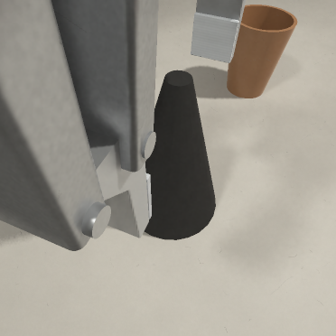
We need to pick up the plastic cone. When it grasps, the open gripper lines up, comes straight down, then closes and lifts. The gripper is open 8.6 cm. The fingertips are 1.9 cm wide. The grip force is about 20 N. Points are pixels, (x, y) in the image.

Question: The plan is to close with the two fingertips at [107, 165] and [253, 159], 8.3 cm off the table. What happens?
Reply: The fingers miss it, and close on air.
